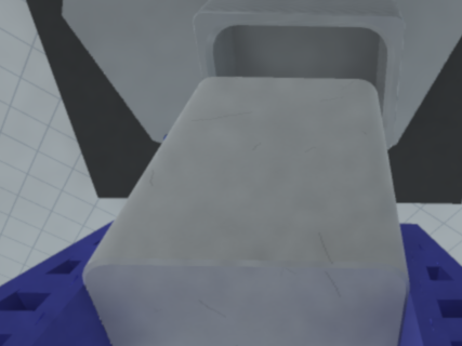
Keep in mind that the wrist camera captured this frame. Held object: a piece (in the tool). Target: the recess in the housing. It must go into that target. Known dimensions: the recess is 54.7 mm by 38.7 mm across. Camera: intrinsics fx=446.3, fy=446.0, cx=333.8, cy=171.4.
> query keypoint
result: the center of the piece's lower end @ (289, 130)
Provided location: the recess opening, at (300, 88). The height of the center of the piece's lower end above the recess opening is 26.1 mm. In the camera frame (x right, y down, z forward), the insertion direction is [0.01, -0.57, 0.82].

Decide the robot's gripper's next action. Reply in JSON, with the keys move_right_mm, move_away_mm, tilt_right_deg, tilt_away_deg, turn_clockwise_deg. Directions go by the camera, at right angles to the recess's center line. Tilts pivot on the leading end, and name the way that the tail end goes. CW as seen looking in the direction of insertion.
{"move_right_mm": 1.2, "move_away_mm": -1.0, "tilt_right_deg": 0, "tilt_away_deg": 0, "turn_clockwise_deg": 0}
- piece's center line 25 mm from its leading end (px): (279, 183)
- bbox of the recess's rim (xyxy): [207, 26, 390, 141]
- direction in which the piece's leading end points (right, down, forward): [0.01, -0.57, 0.82]
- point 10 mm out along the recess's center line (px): (298, 101)
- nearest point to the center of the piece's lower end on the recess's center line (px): (294, 127)
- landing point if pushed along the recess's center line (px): (296, 90)
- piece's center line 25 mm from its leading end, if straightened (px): (279, 183)
